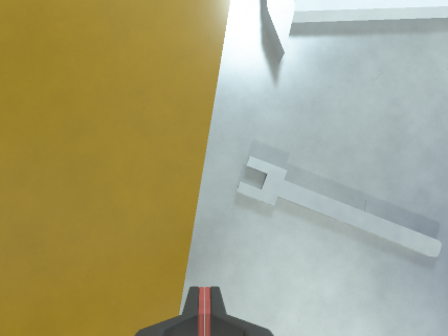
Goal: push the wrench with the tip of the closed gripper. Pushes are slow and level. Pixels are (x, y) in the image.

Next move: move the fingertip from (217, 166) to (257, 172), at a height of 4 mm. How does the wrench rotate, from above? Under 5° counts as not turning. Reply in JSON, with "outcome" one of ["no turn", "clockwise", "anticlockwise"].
{"outcome": "no turn"}
